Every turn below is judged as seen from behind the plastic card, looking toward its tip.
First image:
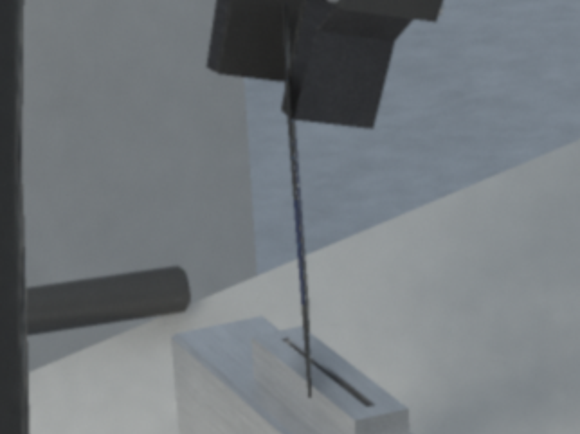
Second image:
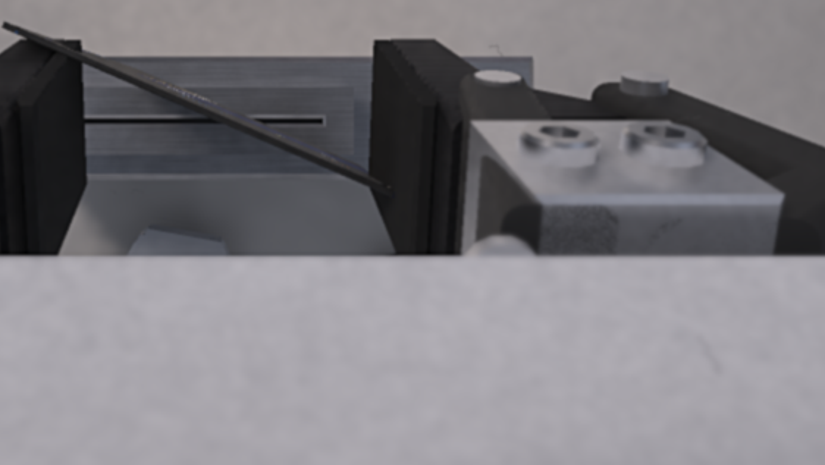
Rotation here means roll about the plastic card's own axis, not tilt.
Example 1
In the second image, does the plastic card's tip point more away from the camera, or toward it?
Away
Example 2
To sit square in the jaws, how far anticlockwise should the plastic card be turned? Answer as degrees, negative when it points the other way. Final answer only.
23
